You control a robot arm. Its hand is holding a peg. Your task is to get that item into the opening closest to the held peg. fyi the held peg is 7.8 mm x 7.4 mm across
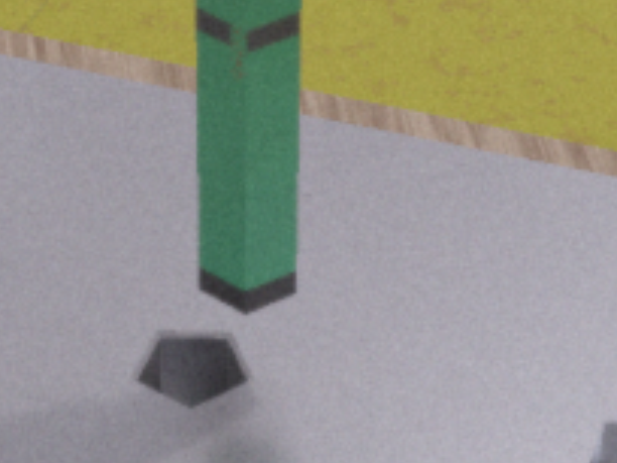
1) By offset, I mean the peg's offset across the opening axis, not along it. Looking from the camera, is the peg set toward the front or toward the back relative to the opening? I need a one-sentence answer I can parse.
It is set toward the front.

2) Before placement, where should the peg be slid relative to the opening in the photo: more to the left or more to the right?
It should be slid more to the left.
